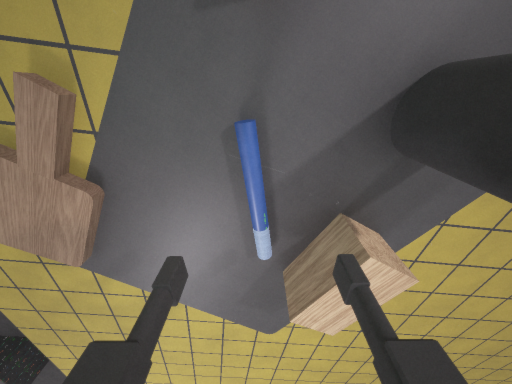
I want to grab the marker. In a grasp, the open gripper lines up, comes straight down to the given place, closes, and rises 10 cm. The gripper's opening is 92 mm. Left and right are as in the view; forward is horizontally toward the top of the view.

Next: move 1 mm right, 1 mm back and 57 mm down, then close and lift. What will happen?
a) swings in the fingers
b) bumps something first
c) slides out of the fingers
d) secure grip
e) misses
e

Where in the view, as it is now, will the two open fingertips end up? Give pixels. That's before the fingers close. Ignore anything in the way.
(208, 213) and (311, 212)

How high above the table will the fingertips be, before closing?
18 mm

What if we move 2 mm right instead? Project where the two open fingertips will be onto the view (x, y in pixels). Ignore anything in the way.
(188, 266) and (336, 264)

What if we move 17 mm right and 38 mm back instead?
(219, 301) and (347, 300)

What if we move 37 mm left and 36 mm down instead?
(155, 228) and (270, 226)

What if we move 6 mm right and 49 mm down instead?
(212, 218) and (320, 216)

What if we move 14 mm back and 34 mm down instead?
(203, 243) and (315, 242)

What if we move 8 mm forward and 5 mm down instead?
(186, 251) and (334, 249)

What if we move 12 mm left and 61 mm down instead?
(195, 210) and (296, 208)

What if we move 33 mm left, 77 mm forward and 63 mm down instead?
(150, 119) and (277, 116)
